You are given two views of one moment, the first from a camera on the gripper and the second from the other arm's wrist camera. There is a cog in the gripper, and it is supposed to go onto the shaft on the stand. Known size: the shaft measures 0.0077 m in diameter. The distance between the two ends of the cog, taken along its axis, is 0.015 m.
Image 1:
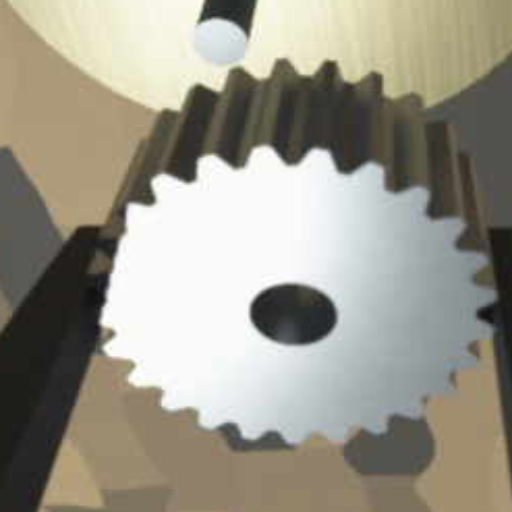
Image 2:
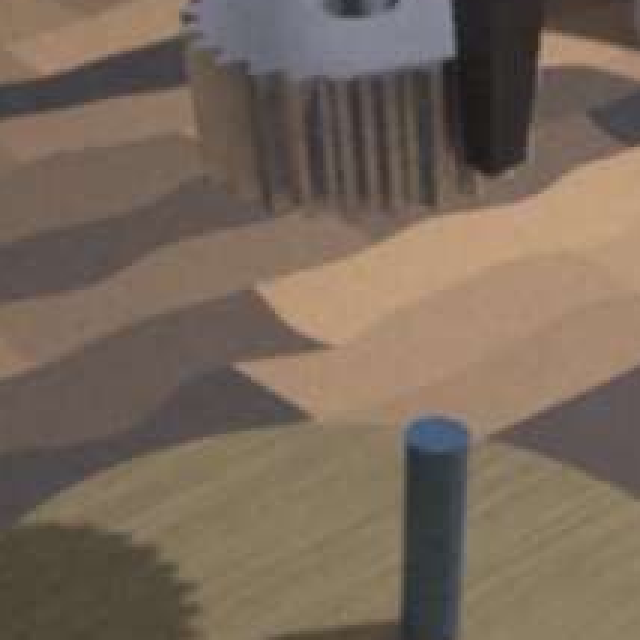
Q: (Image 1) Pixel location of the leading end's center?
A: (305, 210)
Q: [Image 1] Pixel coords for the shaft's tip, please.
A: (220, 43)
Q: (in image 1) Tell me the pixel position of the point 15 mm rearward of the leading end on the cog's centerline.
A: (293, 313)
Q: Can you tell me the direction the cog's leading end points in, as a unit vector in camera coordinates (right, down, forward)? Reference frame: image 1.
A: [0.01, -0.53, 0.85]
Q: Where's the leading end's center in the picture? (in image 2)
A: (370, 134)
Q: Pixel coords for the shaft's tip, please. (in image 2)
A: (437, 433)
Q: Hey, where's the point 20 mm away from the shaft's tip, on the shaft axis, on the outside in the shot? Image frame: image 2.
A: (443, 278)
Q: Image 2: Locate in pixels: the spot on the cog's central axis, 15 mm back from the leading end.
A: (359, 2)
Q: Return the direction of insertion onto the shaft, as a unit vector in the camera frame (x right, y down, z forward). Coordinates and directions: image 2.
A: [-0.04, 0.78, 0.62]
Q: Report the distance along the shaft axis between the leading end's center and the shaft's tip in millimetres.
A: 31.5 mm
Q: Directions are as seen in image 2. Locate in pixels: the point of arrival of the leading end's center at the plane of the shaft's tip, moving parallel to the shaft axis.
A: (367, 383)
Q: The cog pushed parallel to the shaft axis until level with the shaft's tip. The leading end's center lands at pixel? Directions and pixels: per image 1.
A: (321, 44)
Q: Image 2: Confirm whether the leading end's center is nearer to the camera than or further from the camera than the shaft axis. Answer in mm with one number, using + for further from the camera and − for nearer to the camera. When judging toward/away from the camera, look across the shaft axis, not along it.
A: 11.0
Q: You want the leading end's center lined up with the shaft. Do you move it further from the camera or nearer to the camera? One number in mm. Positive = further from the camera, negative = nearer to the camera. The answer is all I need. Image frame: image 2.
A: -11.0
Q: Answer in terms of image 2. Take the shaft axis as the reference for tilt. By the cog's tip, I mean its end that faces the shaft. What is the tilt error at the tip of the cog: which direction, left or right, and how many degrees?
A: Right, 5°
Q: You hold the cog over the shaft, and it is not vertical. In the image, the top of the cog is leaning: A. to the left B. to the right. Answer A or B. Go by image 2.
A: A
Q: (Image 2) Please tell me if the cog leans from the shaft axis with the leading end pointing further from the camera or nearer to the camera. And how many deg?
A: further, 4 deg
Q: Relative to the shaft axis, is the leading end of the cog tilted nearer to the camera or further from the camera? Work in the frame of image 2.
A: further
